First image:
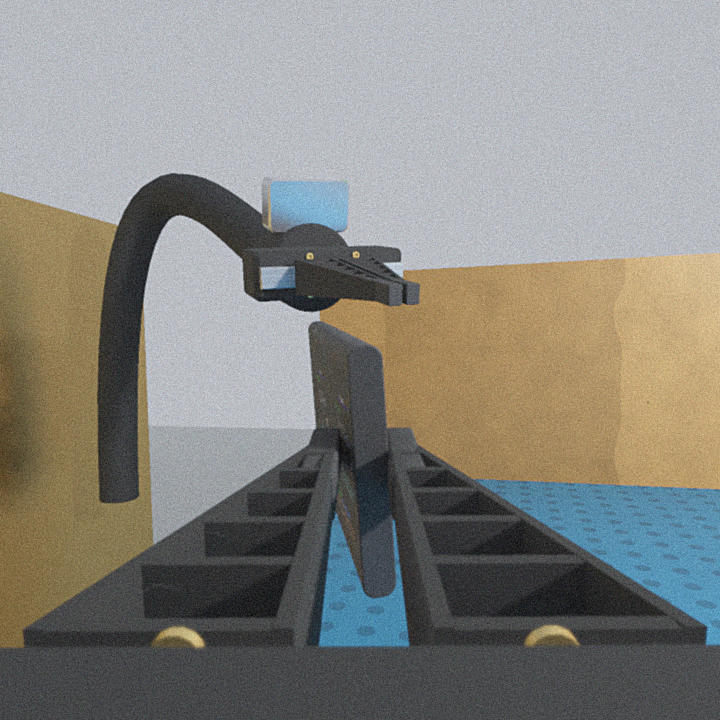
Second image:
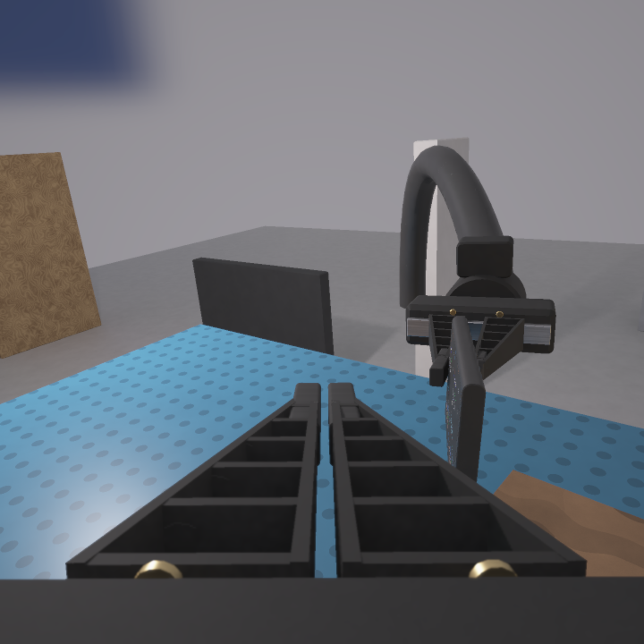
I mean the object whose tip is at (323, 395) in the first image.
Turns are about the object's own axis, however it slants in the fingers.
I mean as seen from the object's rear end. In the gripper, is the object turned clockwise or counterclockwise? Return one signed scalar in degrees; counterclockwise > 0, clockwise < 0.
+3
